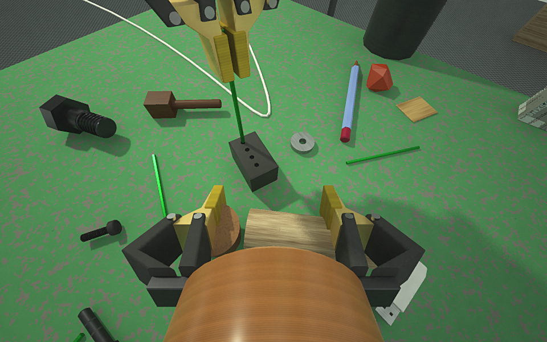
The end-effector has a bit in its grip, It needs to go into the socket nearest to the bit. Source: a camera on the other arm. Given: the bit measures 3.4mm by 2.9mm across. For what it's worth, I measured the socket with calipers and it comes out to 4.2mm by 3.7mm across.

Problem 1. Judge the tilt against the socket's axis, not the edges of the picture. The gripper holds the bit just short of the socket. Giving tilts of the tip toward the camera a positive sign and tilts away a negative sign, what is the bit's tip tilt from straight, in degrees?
+11°
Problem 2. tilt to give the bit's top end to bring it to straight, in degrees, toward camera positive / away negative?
+11°
